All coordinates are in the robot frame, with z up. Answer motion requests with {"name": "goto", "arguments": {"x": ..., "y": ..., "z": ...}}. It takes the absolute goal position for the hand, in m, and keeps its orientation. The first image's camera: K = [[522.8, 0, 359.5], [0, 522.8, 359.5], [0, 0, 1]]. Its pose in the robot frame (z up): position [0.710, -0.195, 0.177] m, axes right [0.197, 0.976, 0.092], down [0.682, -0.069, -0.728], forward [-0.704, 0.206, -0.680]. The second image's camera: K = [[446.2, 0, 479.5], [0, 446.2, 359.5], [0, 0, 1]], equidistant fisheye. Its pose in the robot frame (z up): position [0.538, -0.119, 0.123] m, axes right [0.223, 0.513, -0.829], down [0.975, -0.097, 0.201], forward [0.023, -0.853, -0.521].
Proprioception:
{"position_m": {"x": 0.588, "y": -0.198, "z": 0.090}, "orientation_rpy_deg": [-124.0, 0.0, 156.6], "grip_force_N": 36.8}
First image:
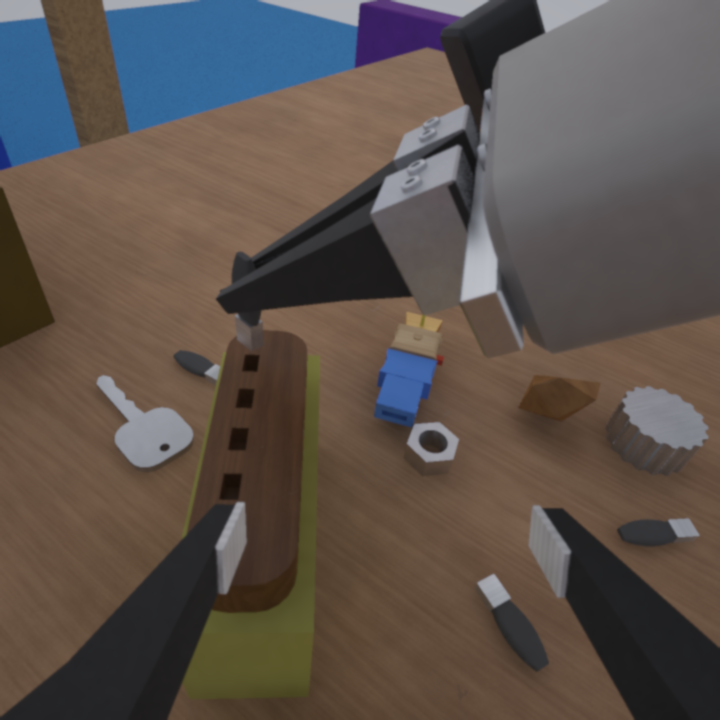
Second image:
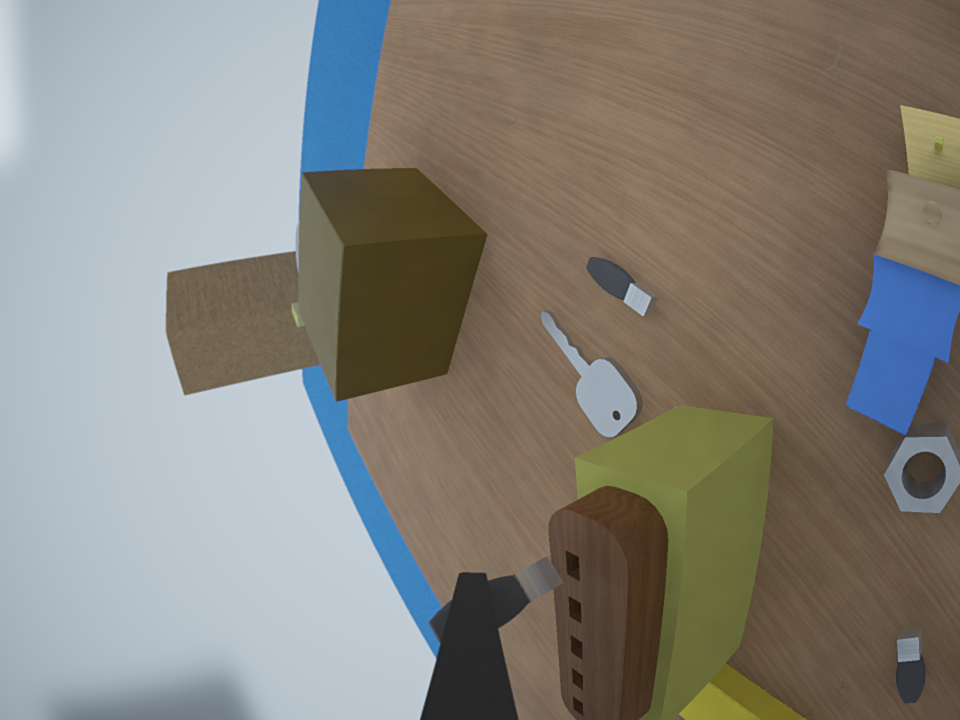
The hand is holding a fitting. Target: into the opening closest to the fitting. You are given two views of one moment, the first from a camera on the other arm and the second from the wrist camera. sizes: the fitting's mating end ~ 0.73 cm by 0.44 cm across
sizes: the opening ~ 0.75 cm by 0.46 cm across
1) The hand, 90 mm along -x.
{"name": "goto", "arguments": {"x": 0.498, "y": -0.198, "z": 0.090}}

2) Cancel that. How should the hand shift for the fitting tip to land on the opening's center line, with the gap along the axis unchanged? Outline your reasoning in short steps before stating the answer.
Now at {"x": 0.588, "y": -0.198, "z": 0.090}
Move by {"x": 0.002, "y": 0.000, "z": 0.000}
x: 0.588 + 0.002 = 0.590
y: -0.198 + 0.000 = -0.198
z: 0.090 + 0.000 = 0.090
Final answer: {"name": "goto", "arguments": {"x": 0.590, "y": -0.198, "z": 0.090}}
